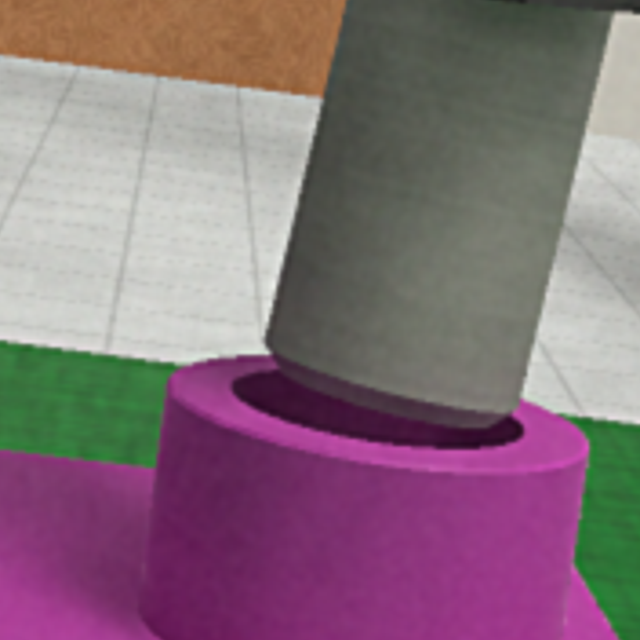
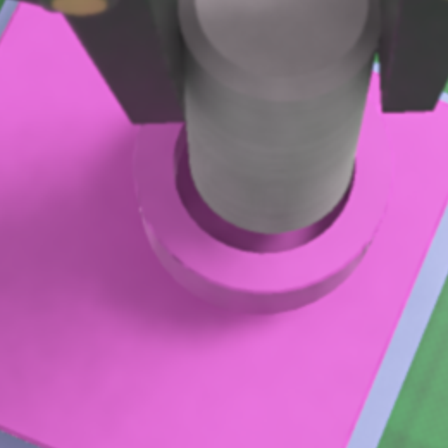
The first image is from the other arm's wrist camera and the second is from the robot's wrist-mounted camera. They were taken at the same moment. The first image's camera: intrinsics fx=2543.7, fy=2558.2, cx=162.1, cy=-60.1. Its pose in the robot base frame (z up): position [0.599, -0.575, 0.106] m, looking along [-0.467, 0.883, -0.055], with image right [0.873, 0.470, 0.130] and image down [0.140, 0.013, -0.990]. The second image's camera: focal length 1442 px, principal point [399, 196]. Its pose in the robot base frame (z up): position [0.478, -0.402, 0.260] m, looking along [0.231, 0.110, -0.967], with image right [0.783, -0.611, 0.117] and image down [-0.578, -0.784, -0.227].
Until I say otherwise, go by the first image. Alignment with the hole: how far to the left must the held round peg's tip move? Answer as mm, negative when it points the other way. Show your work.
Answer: Bottom at [384, 395], hole at [376, 407]
Gap along the axis ≈ 1.4 mm
Pushed straight in, it lands at [382, 410]
Its miss has a component of 6.1 px to the right
Scale that way ≈ 11.17 px/mm
Offset = 6.1 / 11.17 = 0.5 mm
Answer: +0.5

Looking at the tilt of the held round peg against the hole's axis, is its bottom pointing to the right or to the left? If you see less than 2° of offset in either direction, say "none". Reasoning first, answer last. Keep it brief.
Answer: Bottom at [384, 395]
30 mm back along its center line: [464, 69]
If it were straight, that would be at [430, 63]
The difference has a component of 34.7 px to the right
At about 11.24 px/mm, that's 34.7 / 11.24 = 3.1 mm
Its top leans asin(3.1 / 30) = 6° that way, so its bottom points to the left
Answer: left

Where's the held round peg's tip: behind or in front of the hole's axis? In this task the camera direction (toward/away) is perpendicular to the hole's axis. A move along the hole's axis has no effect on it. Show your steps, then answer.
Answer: The first image: bottom at [384, 395], hole at [376, 407]
The second image: bottom at [271, 161], hole at [264, 164]
Let g be the gap along the axis, d the offset away from the first image's camera, and s the offset to the right in the first image
s ≈ 0.5 mm
In the first image it looks 1.2 mm out along the axis: 0.98 g + 0.22 d = 1.2
In the second image it looks 0.9 mm across the axis (right is positive): -0.9 d + 0.43 s = 0.9
Solving: g = 1.4 mm, d = -0.8 mm
Answer: in front

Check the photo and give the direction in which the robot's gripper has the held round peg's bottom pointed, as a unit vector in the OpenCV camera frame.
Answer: [-0.24, 0.97, -0.01]

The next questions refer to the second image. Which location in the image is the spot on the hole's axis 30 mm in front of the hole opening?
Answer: [271, 105]

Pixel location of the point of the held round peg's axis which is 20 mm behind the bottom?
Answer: [275, 105]

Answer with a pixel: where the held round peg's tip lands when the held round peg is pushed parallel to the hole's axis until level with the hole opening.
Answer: [271, 163]

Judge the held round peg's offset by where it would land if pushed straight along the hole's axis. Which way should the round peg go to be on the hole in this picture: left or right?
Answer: left

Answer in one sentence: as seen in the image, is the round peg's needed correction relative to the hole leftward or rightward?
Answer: Its needed correction is leftward.
